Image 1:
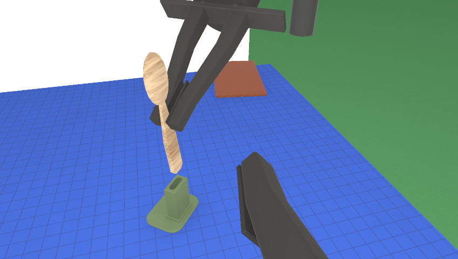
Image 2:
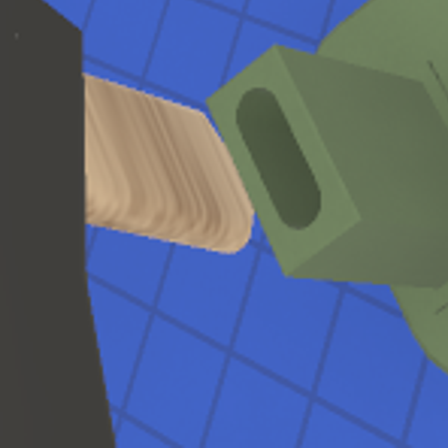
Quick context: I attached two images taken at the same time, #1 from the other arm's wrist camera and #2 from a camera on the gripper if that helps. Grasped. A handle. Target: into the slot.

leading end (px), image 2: [229, 184]
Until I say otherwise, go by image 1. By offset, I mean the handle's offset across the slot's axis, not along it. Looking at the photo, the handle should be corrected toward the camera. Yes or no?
Yes
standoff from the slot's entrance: 12.5 mm
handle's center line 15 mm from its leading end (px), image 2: [154, 164]
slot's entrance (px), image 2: [277, 156]
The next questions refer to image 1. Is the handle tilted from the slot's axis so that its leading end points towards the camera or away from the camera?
towards
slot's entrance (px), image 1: [175, 183]
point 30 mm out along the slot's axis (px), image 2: [115, 129]
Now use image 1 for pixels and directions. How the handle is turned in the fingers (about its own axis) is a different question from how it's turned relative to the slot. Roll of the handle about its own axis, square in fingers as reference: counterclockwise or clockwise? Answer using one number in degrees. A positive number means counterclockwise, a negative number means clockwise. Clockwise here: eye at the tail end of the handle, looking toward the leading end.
0
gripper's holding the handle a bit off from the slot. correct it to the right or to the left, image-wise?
to the left
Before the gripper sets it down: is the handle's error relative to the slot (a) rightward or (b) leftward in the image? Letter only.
a
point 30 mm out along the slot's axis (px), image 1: [172, 158]
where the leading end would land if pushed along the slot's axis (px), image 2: [292, 193]
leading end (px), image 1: [177, 170]
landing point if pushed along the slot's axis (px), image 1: [178, 180]
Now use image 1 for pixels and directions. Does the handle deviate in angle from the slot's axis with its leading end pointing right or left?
right
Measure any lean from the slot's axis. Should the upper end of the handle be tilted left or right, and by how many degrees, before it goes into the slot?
Right, 4 degrees
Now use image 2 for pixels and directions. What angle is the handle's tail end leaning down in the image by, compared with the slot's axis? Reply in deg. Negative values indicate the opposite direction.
-4
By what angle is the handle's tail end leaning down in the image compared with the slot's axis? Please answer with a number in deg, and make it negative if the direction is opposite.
-4
